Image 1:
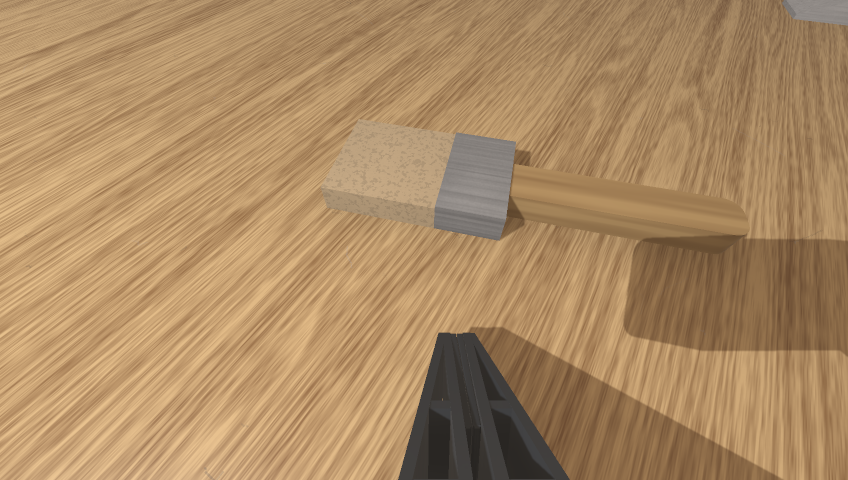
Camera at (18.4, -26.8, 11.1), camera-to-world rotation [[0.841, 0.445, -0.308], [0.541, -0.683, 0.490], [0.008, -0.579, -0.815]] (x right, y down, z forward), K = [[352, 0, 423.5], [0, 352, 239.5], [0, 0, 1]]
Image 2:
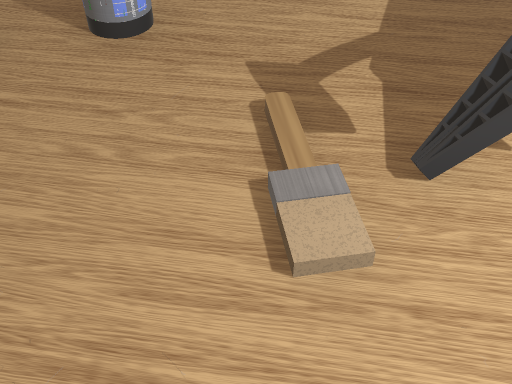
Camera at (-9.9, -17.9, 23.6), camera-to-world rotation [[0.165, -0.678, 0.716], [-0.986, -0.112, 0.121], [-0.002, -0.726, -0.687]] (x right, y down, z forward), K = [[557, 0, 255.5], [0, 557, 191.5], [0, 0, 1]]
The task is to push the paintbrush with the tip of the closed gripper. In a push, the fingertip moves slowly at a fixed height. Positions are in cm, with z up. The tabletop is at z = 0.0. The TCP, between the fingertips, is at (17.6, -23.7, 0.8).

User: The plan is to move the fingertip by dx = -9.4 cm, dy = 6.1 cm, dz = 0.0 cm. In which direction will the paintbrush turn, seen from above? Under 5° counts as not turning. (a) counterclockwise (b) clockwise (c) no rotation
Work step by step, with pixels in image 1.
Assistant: The push goes from (455, 358) to (342, 132).
In image 1, it goes mostly up.
The center of mass is at (493, 186).
The push's line passes left of the center of mass.
Pushing up, left of the center of mass, turns it clockwise.
Answer: b

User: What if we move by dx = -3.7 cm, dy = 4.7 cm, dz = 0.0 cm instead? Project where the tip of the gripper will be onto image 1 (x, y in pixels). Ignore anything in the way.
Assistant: (434, 204)

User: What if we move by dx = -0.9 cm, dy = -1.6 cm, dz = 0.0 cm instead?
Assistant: (398, 388)
